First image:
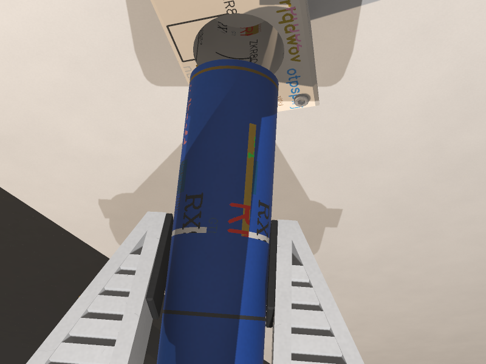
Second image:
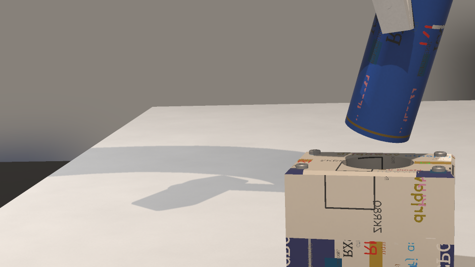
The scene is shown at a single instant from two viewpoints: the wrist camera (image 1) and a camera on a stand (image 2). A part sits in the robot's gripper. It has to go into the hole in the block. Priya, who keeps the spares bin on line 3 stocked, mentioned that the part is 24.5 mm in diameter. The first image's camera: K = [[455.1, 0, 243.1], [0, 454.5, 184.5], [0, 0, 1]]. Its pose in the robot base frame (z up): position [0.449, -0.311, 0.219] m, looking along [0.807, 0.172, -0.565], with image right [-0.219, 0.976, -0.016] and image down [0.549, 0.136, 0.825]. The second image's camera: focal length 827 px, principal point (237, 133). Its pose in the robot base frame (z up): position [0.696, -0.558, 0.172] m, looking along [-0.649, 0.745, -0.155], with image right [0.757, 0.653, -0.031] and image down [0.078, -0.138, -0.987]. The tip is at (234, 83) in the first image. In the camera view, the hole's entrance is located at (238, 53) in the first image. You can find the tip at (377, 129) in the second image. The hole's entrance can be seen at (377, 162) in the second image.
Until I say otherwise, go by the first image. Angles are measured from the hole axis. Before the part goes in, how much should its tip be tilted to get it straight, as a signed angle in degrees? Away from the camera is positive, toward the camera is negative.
+18°

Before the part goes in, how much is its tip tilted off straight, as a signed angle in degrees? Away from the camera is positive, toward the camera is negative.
-18°
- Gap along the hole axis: 0.013 m
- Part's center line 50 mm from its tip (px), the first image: (218, 265)
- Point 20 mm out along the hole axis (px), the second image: (377, 109)
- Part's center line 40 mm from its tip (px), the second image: (408, 26)
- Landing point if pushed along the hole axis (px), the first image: (235, 53)
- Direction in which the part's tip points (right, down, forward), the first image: [0.07, -0.96, 0.28]

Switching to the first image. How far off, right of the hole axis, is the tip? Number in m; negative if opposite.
-0.001

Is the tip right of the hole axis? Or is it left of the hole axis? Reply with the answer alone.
Left

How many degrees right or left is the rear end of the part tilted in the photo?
3° left.

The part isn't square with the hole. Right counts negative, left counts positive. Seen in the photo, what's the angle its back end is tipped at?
3°
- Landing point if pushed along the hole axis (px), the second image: (377, 162)

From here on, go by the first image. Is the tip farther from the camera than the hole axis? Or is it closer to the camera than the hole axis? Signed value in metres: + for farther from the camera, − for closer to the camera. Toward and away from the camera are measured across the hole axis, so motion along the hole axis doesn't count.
0.000
